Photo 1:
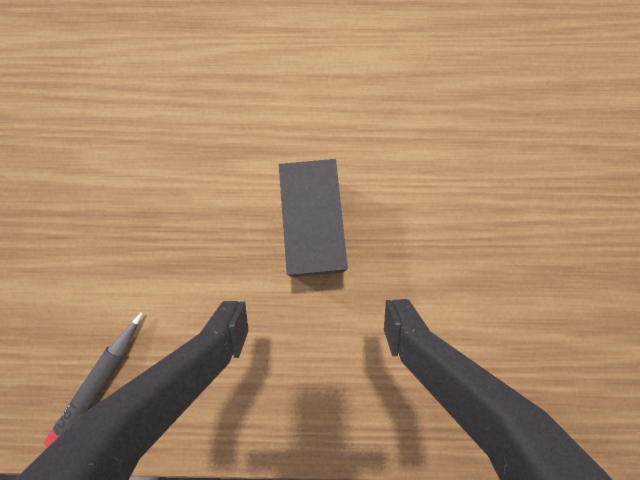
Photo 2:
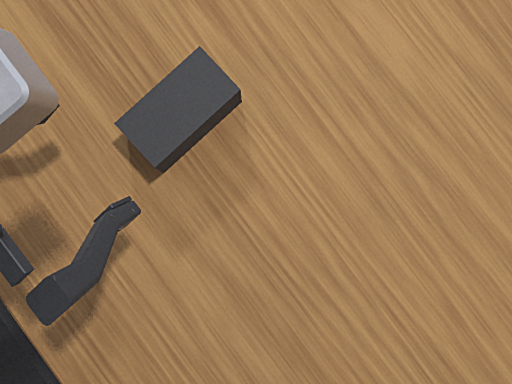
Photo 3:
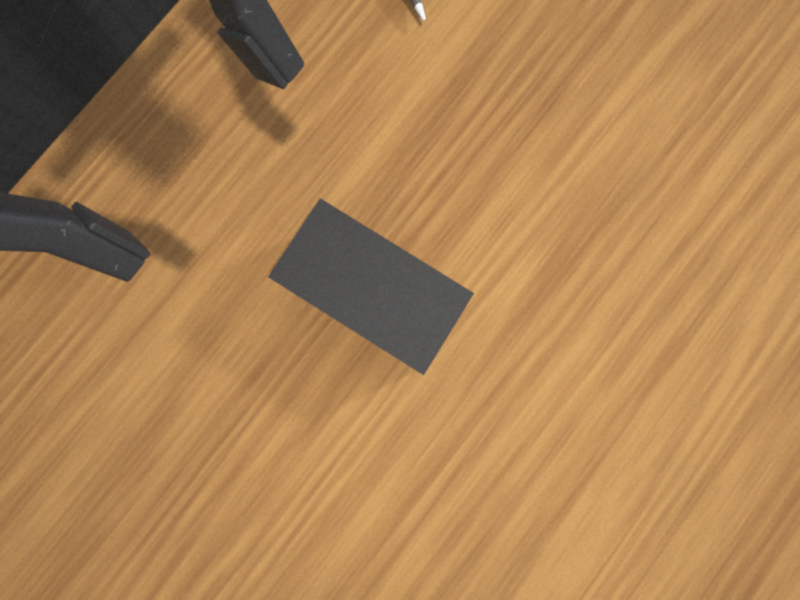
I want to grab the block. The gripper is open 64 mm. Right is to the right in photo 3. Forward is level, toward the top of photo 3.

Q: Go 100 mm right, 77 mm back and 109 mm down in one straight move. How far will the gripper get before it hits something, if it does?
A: About 119 mm
